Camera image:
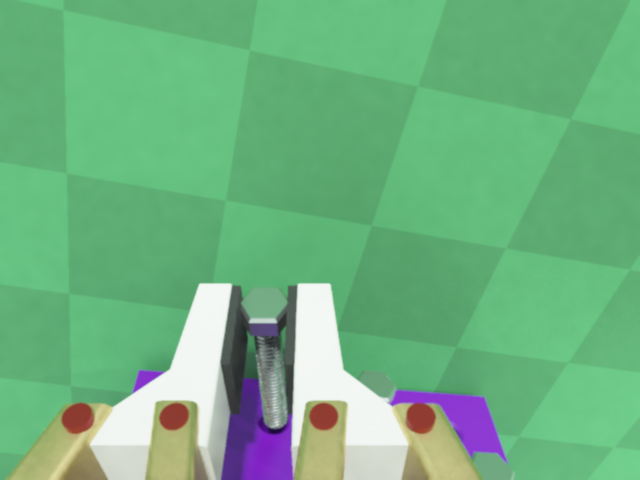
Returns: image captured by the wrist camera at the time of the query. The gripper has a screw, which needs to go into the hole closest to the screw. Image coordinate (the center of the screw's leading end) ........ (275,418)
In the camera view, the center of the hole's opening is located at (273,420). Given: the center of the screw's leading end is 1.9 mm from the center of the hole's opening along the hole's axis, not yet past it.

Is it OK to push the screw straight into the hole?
Not yet. Tilt the screw's back end 8.5 deg to the right and 9.2 deg further from the camera, pivoting on its tip. Shift the screw 0.5 mm to the left and 0.7 mm further from the camera. Then push it straight in.

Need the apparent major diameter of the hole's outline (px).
27

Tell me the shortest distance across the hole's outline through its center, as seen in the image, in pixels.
22

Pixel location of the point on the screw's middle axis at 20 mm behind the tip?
(271,371)

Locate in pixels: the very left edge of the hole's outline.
(260,418)

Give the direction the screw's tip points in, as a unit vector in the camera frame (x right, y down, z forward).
[0.00, 0.74, 0.68]

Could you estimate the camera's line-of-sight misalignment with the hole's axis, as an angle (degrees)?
38.3

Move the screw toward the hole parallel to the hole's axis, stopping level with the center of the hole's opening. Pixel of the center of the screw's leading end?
(275,423)

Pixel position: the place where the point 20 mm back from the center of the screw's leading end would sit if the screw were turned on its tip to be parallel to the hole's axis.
(286,362)
